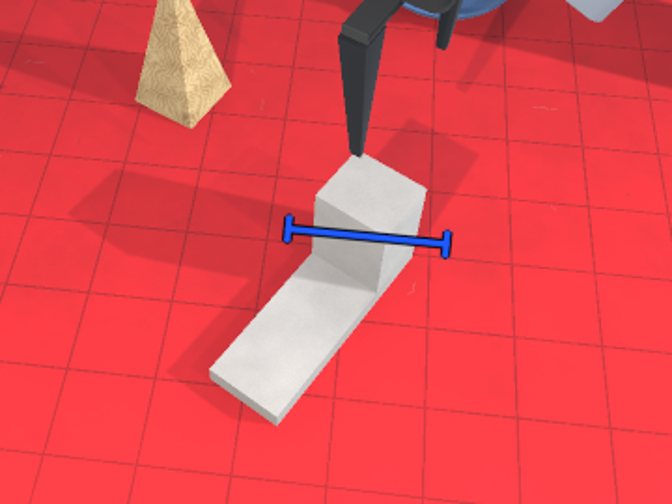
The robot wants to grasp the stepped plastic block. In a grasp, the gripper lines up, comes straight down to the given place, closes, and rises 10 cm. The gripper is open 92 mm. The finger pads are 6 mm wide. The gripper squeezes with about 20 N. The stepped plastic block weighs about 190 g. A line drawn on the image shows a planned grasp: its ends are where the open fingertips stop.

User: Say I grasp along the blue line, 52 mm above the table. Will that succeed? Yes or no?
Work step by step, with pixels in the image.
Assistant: Open fingertips: (288, 228) and (446, 244)
Way in: clear.
The fingers overlap it by 20 mm from their tips.
They meet a corner or a slope.
That's too steep for friction to hold.
Answer: No
